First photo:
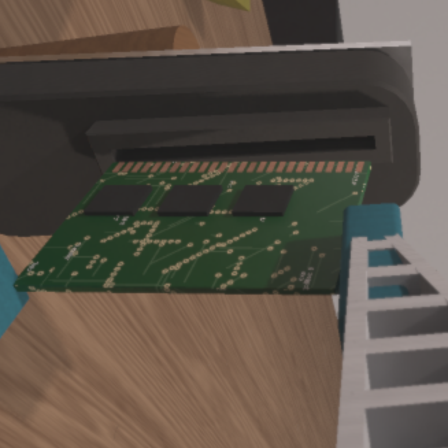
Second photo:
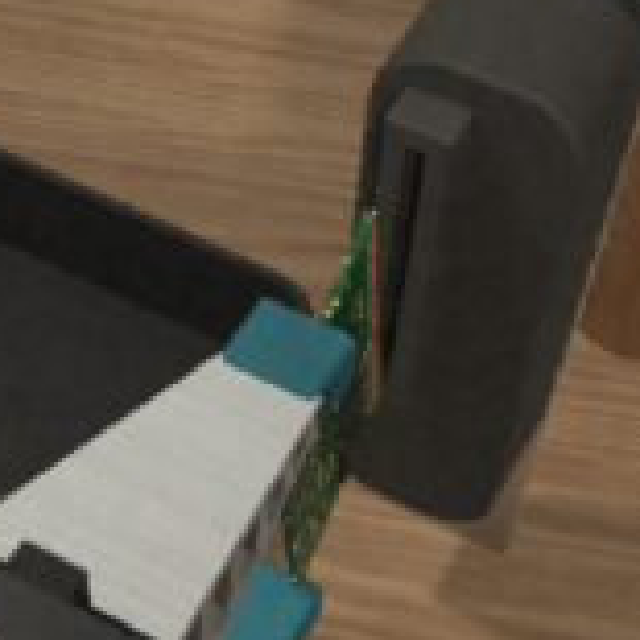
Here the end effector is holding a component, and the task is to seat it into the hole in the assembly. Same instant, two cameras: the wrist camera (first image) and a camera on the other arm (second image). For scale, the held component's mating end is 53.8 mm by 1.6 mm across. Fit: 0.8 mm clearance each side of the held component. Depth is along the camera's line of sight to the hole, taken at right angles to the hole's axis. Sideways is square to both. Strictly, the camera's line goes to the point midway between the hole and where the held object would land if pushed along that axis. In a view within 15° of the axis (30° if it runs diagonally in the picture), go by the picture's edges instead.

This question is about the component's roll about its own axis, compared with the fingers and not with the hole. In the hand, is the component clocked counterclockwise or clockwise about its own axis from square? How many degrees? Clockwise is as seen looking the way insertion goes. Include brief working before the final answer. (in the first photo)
Across its leading end, its midline runs from [118, 164] to [367, 164]
Square in the fingers, that would run from [116, 159] to [368, 169]
So it's rolled about 3° counterclockwise
Answer: Counterclockwise, 3°
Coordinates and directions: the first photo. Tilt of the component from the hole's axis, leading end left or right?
Right
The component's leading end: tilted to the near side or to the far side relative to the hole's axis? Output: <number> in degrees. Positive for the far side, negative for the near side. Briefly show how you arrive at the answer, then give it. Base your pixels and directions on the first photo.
Leading end at [241, 164]
30 mm back along its center line: [187, 261]
If it were straight, that would be at [212, 243]
The difference has a component of 27.5 px to the far side
At about 4.82 px/mm, that's 27.5 / 4.82 = 5.7 mm
Its rear end leans asin(5.7 / 30) = 11° that way, so its leading end points to the near side
Answer: -11
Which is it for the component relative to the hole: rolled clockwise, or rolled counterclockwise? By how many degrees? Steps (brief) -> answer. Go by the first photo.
Across its leading end, its midline runs from [118, 164] to [367, 164]
Matched to the hole, that would run from [116, 160] to [367, 168]
So it's rolled about 2° counterclockwise
Answer: Counterclockwise, 2°
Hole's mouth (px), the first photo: [246, 149]
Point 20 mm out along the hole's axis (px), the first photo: [229, 193]
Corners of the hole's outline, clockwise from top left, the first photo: [109, 149], [374, 135], [375, 149], [114, 163]
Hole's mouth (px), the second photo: [395, 278]
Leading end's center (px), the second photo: [372, 311]
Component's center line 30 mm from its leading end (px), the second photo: [302, 478]
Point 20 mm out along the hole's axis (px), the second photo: [336, 368]
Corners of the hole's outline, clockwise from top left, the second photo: [405, 145], [426, 153], [386, 390], [369, 383]
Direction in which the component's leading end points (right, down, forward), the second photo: [0.38, -0.88, 0.29]
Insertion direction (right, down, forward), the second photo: [0.50, -0.76, 0.42]
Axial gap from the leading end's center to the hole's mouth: 7.6 mm
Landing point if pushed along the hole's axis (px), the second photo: [394, 277]
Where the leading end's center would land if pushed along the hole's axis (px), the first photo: [246, 149]
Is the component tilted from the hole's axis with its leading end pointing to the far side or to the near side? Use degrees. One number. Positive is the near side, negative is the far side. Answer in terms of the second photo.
8
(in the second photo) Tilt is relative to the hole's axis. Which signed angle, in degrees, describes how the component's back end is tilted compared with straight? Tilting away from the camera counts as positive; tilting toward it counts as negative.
+8°
